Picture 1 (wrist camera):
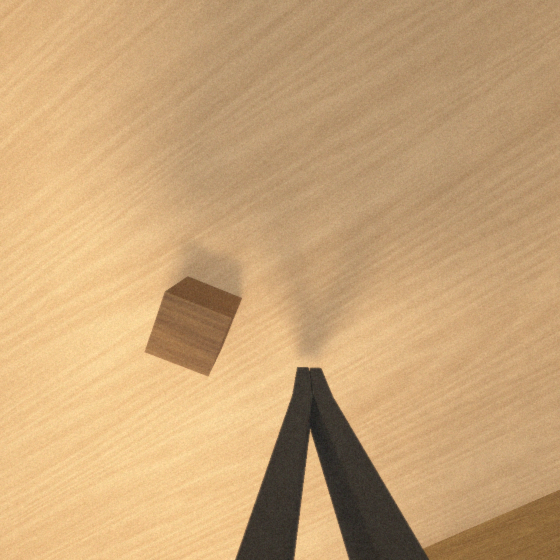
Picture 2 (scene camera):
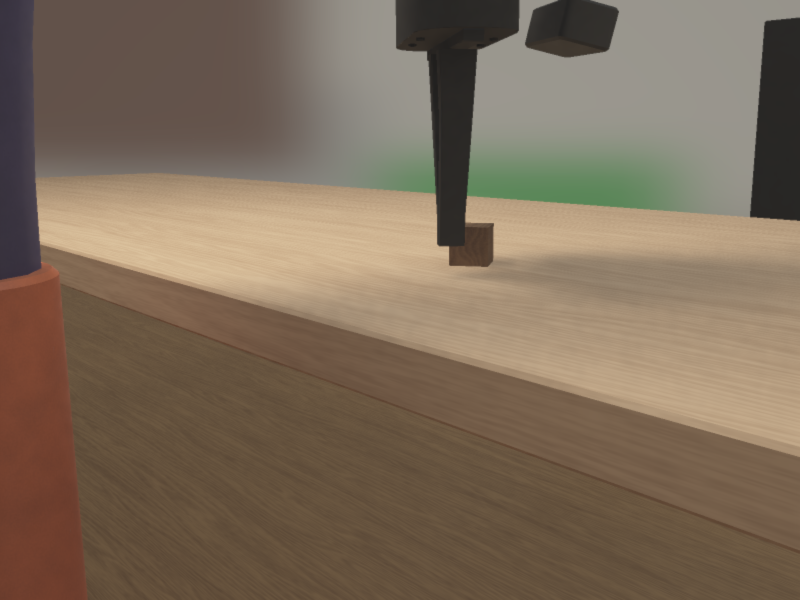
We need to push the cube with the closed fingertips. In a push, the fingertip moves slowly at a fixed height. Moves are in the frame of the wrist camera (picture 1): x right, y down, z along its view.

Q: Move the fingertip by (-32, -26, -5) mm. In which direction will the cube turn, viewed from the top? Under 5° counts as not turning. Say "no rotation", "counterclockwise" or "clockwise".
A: counterclockwise

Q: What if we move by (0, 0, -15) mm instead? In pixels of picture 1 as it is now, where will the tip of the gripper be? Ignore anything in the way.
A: (312, 399)

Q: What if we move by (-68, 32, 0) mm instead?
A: (131, 467)

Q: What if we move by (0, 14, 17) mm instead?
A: (304, 402)

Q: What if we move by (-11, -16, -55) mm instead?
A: (277, 398)
